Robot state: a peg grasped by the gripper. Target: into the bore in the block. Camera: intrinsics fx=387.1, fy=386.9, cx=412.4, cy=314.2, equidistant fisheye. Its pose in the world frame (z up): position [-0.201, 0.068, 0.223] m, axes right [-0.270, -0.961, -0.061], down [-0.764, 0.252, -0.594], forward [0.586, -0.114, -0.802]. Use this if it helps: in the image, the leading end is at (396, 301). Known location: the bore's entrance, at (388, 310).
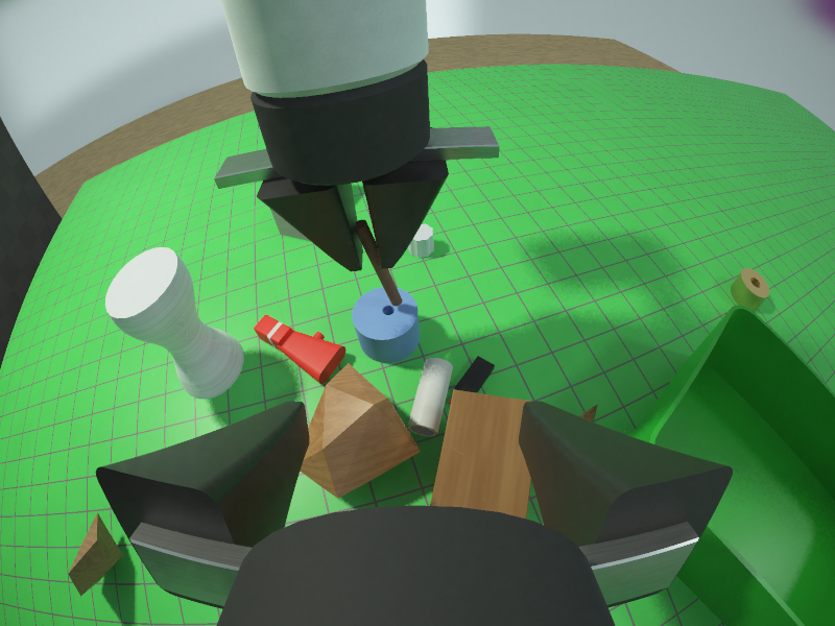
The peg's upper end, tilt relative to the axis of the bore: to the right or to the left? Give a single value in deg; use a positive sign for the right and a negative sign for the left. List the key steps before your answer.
Leading end at (396, 301)
50 mm back along its center line: (366, 237)
If it were straight, that would be at (386, 234)
The difference has a component of 20.8 px to the left
At about 2.17 px/mm, that's 20.8 / 2.17 = 9.6 mm
Its upper end leans asin(9.6 / 50) = 11° that way, so its leading end points to the right
=> -11
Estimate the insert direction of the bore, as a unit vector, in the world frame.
[0.00, 0.00, -1.00]
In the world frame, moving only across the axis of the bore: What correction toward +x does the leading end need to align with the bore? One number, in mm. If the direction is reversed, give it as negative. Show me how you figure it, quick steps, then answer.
Move to the right ≈ -5.4 mm, along [-0.11, -0.99, 0.00]
Move away from the viewer ≈ -0.9 mm, along [0.99, -0.11, 0.00]
x: -5.4 × -0.11 + -0.9 × 0.99 = -0.3 mm
=> -0.3
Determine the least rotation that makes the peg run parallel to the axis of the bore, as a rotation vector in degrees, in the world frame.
[11, -2, 0]
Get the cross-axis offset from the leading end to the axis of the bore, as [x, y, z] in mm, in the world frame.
[-0.3, 5.4, 0.0]
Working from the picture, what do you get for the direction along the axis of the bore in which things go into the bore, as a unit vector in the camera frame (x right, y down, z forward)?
[0.06, 0.59, 0.80]
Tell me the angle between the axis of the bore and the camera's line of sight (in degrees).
38°
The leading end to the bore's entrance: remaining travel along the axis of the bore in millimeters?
5.1 mm
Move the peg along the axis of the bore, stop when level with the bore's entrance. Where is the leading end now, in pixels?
(397, 307)
